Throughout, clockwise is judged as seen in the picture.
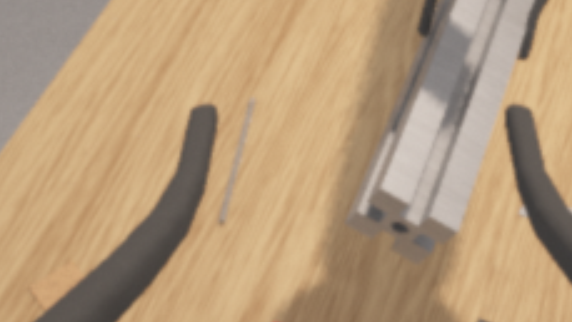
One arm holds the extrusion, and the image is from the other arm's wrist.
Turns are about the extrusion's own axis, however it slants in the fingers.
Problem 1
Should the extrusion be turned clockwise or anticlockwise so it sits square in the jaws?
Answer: anticlockwise
